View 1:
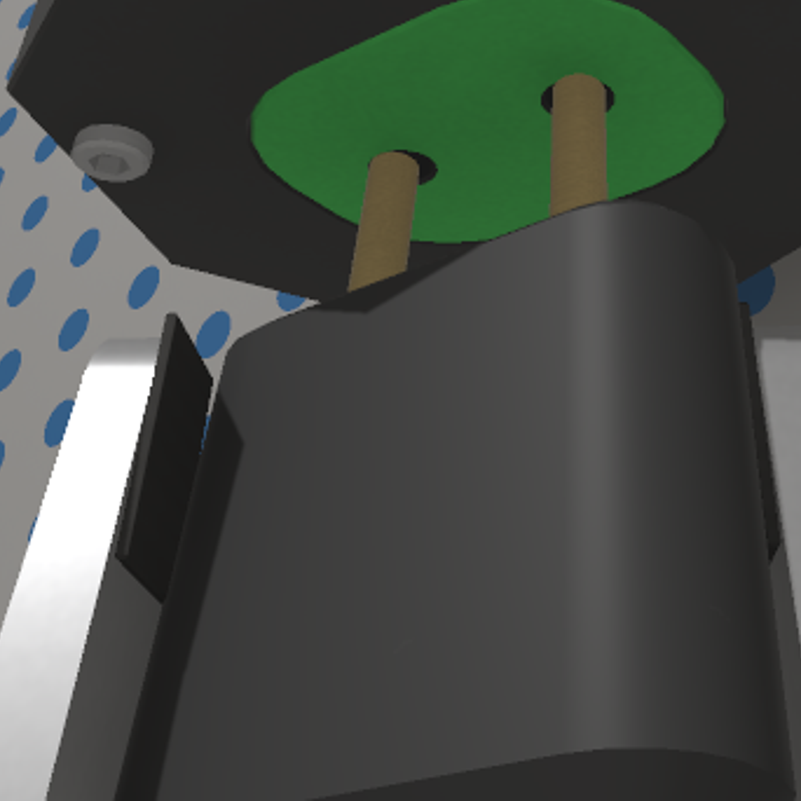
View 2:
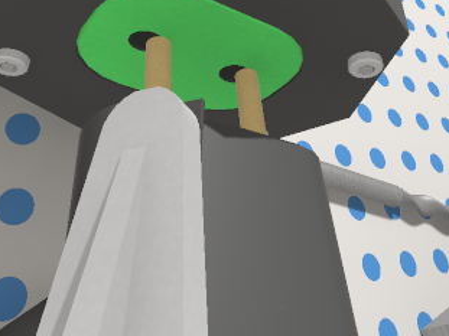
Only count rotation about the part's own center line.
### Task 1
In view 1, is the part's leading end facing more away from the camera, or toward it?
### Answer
away
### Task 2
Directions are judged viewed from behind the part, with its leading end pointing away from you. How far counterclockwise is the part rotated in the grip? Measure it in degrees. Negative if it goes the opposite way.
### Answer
+32
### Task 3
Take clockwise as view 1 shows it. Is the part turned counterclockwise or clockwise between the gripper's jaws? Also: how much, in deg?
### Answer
counterclockwise, 32 degrees
